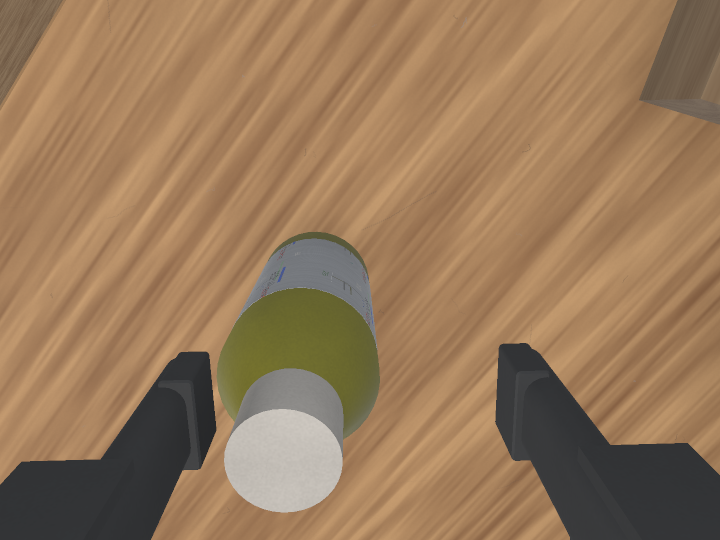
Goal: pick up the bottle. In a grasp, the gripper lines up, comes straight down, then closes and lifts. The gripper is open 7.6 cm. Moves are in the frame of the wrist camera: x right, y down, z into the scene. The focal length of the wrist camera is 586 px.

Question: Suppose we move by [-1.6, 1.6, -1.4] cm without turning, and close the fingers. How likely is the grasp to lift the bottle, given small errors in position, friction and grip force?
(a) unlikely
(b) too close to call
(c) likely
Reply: c

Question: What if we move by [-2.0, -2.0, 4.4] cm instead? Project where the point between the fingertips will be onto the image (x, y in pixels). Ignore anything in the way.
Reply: [297, 305]

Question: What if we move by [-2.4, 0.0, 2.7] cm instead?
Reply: [279, 371]
